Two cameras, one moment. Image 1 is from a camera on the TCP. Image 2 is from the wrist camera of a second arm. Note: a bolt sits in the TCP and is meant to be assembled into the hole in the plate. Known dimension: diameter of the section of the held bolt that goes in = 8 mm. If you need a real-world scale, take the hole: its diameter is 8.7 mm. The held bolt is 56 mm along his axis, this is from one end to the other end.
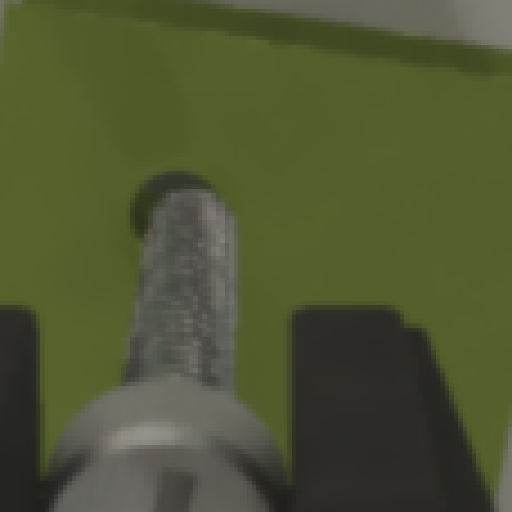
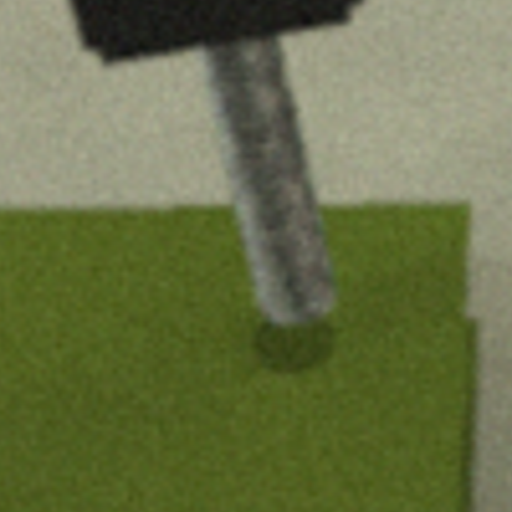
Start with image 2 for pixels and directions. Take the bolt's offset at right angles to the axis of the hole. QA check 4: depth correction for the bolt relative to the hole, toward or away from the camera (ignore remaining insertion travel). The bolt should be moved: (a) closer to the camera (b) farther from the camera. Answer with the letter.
b

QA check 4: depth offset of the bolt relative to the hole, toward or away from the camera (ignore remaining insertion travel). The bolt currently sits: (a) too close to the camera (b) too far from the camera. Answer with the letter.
a

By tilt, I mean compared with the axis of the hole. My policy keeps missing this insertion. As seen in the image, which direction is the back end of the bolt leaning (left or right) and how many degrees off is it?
Left, 3 degrees

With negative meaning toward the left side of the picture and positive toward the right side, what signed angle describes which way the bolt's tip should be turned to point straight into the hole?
-3°

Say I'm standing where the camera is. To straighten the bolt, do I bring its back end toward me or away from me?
Toward

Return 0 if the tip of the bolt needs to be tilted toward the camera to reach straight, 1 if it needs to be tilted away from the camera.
1
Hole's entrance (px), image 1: (176, 218)
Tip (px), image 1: (192, 229)
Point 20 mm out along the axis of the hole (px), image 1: (172, 284)
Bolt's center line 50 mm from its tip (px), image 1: (166, 500)
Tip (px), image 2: (298, 298)
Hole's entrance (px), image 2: (293, 335)
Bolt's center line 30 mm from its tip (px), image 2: (247, 82)
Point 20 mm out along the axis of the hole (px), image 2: (273, 201)
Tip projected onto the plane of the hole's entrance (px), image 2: (304, 345)
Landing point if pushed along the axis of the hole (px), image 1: (193, 207)
